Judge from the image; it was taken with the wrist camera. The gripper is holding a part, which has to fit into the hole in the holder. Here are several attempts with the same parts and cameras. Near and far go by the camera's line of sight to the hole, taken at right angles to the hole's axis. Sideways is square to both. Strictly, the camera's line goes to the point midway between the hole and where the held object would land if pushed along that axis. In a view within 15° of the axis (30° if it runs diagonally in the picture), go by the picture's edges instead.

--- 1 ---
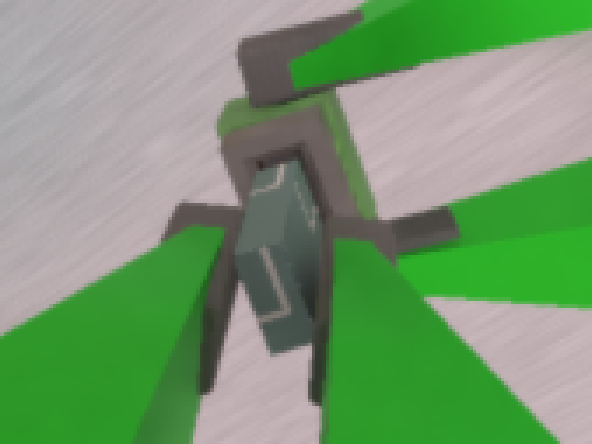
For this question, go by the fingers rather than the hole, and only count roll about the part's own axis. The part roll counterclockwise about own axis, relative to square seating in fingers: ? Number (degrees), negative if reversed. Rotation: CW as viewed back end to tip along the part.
24
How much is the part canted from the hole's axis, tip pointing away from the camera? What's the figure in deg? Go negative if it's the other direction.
0
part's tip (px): (293,208)
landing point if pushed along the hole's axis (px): (294,203)

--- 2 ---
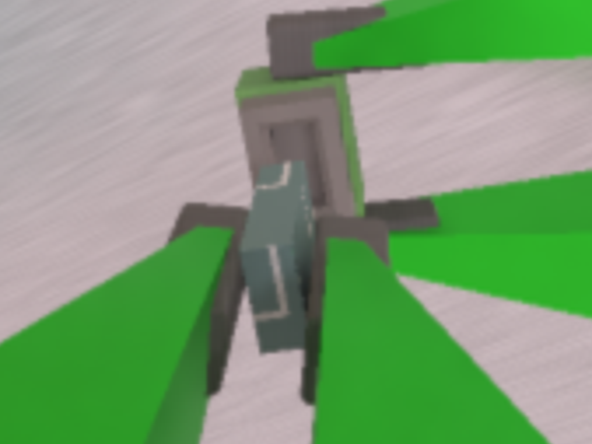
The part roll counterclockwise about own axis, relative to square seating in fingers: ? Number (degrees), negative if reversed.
14
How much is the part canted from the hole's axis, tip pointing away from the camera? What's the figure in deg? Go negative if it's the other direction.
0
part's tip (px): (290,207)
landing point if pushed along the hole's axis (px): (296,169)

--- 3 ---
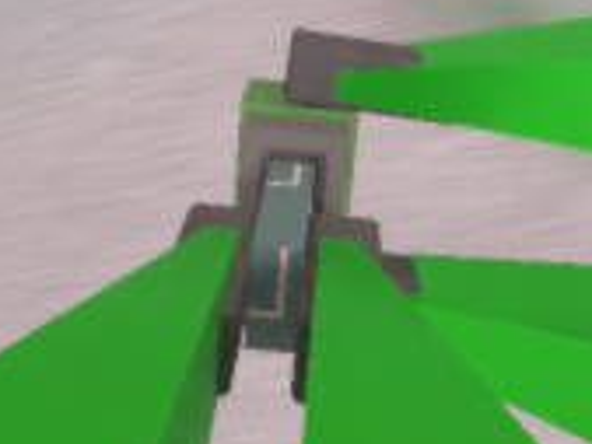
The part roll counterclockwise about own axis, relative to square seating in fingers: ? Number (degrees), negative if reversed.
0
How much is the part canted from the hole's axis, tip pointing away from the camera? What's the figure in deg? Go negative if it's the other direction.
0
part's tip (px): (289,207)
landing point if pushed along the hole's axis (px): (290,205)

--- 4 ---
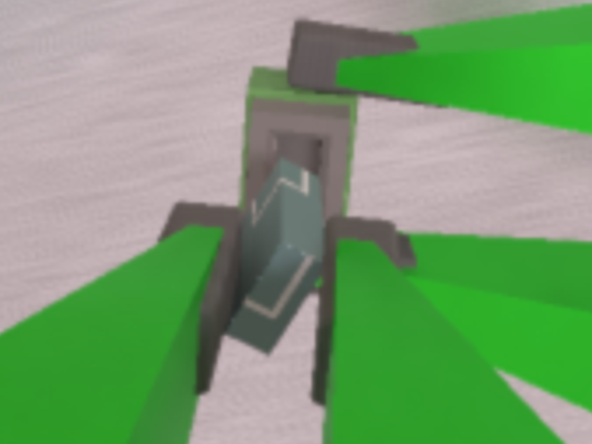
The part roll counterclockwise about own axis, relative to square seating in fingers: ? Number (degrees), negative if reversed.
-26
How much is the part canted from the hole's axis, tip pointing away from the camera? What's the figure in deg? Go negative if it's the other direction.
0
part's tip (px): (276,206)
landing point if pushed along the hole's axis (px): (279,180)

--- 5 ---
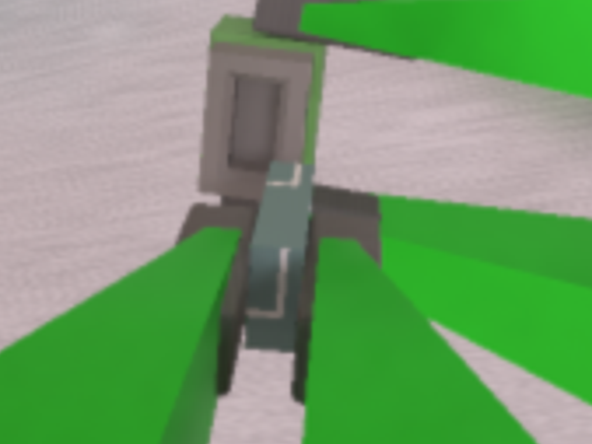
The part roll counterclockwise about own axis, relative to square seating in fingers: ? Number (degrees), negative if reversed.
0
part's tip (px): (289,207)
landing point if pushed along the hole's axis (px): (296,184)

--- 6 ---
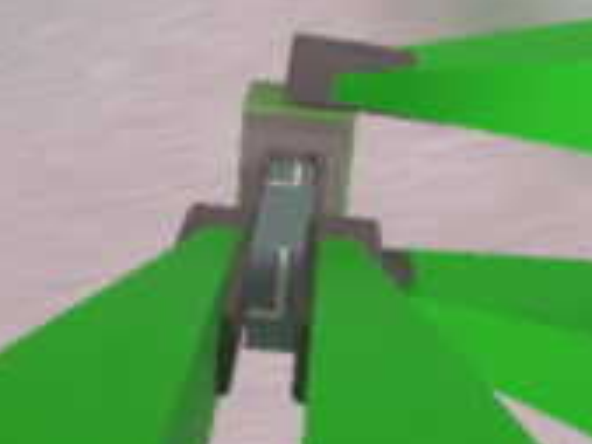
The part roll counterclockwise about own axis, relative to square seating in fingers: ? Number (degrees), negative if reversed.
0
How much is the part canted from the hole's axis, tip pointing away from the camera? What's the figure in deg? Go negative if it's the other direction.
0
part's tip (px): (290,207)
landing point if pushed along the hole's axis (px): (293,188)
